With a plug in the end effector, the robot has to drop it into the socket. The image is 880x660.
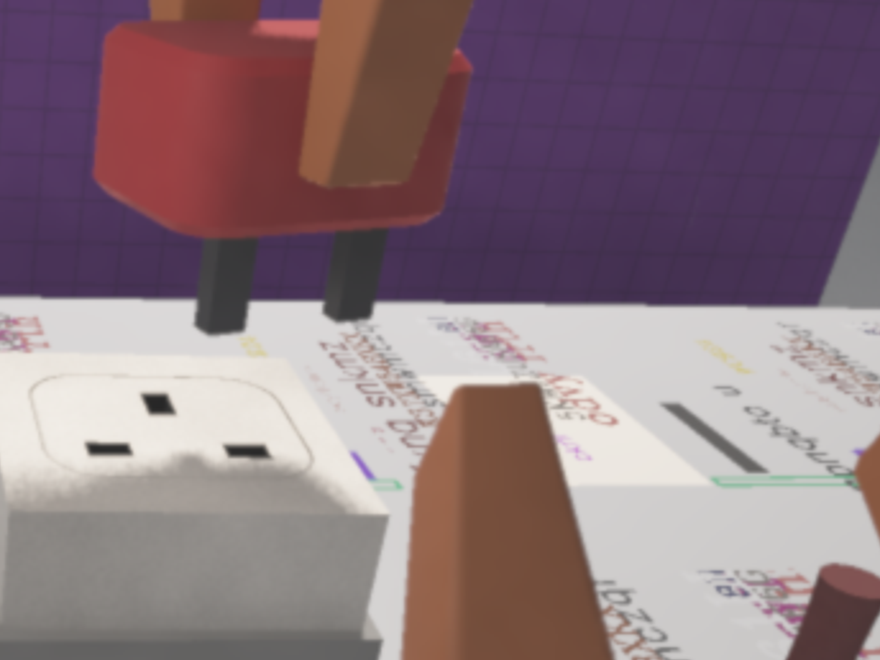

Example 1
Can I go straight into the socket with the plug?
Not yet. Twist the plug 17.3° clockwise, as seen from its back end. Move the plug 10 mm to the left and 2 mm further from the camera. Then push it straight in.
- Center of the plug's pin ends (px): (249, 304)
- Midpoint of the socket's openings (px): (166, 423)
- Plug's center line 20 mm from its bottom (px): (268, 172)
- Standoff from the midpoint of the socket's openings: 22 mm
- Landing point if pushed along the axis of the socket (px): (228, 436)
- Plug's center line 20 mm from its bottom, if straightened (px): (270, 174)
